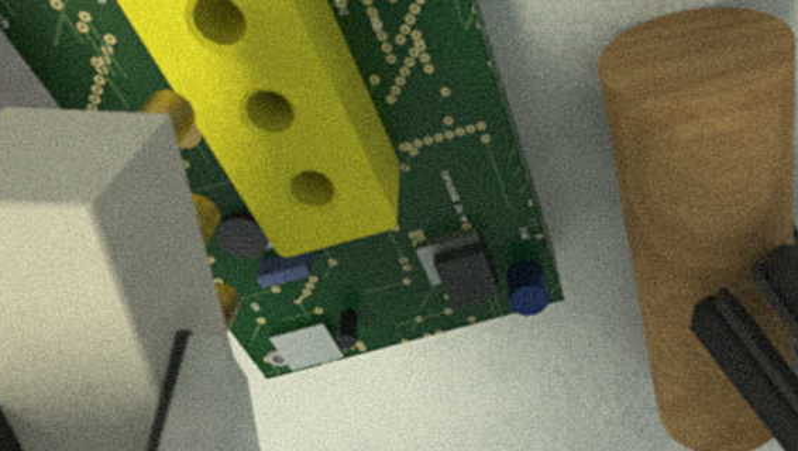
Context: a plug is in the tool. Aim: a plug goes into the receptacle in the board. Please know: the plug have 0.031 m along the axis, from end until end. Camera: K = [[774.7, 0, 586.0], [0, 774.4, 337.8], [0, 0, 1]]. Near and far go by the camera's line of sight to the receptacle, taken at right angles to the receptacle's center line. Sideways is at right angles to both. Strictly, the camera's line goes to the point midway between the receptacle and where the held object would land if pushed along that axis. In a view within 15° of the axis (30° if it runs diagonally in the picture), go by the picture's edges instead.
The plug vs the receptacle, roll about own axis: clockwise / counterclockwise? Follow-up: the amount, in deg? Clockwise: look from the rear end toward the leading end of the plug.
clockwise, 17 deg

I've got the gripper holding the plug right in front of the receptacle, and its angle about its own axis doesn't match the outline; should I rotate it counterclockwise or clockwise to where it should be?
Rotate it 17° counterclockwise.

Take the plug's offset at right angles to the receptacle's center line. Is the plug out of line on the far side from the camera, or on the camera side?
On the far side from the camera, 6.4 mm.

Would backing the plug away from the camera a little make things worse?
Yes

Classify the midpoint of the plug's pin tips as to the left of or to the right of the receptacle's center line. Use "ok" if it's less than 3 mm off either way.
left

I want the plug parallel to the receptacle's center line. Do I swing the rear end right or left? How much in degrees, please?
right, 6 deg

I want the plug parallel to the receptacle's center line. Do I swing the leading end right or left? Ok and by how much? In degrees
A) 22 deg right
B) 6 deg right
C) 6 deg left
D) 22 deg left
C

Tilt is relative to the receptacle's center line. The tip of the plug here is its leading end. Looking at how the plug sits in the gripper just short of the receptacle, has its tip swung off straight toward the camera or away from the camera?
Its tip has swung 2° away from the camera.

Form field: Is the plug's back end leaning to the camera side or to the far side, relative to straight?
The back end leans 2° to the camera side.
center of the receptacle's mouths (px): (269, 114)
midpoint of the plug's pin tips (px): (198, 212)
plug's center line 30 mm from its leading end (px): (85, 389)
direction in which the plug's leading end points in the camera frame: [-0.07, -0.62, 0.78]

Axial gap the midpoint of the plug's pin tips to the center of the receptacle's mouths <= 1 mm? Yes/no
no
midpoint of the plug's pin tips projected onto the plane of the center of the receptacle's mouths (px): (223, 143)
